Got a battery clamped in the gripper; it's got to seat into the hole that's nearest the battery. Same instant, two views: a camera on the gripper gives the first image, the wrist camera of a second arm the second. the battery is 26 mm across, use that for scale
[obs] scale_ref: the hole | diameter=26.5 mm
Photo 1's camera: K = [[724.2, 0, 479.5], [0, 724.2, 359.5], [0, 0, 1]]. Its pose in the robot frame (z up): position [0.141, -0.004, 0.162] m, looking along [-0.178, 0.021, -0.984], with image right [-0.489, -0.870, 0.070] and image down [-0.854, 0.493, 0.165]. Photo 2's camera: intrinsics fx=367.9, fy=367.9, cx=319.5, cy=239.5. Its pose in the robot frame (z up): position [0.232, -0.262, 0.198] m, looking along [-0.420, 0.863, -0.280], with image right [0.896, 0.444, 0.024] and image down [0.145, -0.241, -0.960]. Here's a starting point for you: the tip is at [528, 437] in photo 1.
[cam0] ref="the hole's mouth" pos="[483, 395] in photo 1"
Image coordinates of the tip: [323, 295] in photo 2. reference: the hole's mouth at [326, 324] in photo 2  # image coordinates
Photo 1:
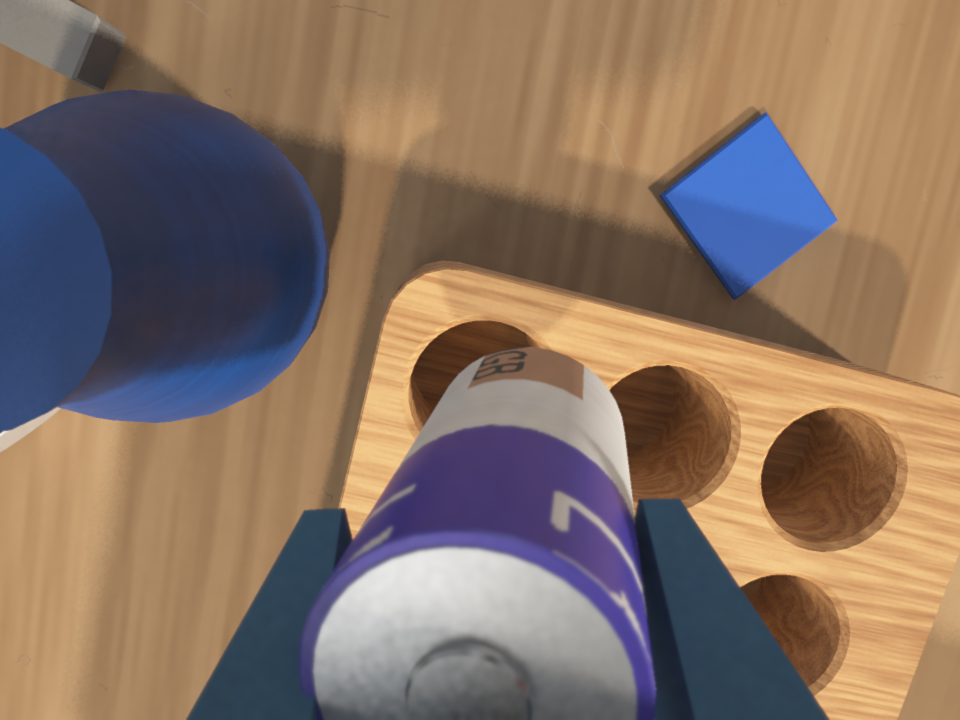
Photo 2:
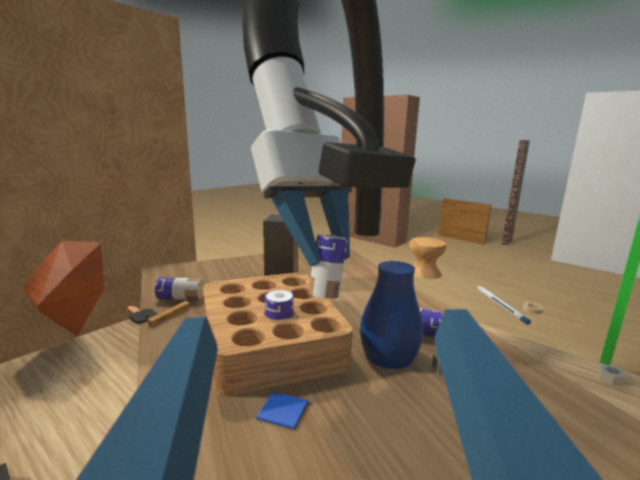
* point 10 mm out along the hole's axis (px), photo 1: [488, 408]
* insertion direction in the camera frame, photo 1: [-0.07, -0.16, 0.98]
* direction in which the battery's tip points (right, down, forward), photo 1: [0.15, -0.27, 0.95]
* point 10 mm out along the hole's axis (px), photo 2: [326, 313]
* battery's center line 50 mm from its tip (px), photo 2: [332, 236]
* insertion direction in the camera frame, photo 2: [-0.02, 0.96, 0.28]
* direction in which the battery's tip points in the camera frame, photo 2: [-0.14, 0.99, 0.07]
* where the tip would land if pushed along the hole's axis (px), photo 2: [322, 325]
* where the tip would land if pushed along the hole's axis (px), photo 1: [506, 393]

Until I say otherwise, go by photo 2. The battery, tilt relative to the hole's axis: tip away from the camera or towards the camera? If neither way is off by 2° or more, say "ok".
towards

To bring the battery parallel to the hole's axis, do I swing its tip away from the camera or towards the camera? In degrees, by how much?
away, 12°

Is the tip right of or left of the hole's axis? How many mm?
left, 3.0 mm

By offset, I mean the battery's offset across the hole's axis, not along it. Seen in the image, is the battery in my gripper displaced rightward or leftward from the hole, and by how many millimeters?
Leftward, 3.0 mm

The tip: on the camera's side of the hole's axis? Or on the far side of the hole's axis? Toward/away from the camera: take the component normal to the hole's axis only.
camera's side

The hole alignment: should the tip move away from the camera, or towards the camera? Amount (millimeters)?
away, 2.6 mm

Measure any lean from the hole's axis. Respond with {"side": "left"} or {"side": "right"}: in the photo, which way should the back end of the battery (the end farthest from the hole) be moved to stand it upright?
{"side": "left"}

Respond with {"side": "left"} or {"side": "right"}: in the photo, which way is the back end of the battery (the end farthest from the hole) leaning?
{"side": "right"}

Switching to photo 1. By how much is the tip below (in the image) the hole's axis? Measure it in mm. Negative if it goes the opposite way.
-0.3
